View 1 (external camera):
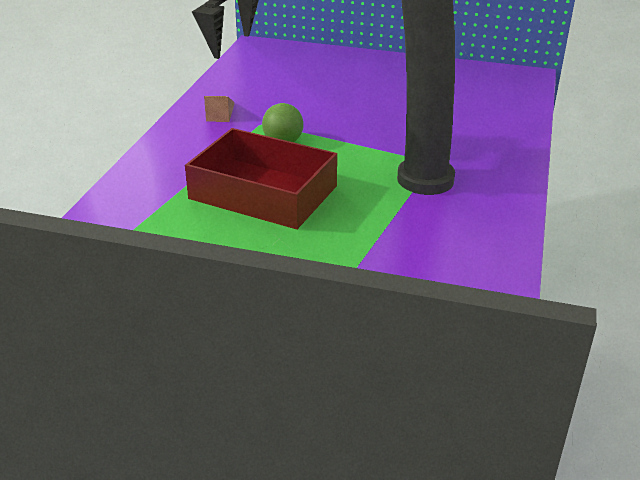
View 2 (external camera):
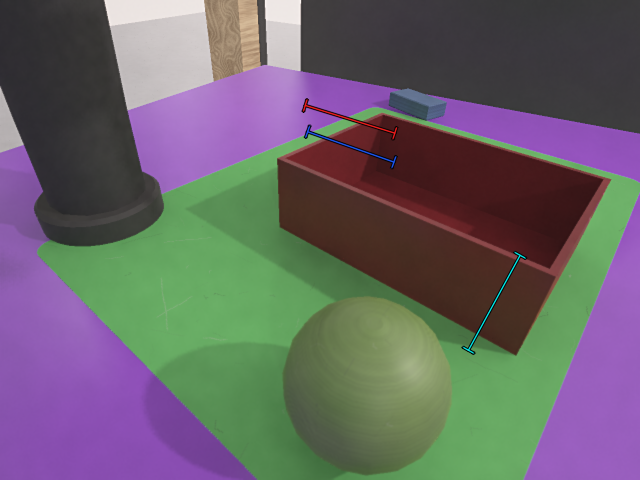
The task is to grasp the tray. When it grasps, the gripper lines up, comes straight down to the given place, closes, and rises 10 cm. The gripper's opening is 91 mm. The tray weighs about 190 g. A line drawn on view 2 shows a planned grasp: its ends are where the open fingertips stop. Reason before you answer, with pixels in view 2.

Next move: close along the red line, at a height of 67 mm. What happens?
Open fingertips: (305, 105) and (394, 133)
Way in: clear.
Between the pads: nothing. They close 8 mm short of it.
Answer: The fingers miss it, and close on air.
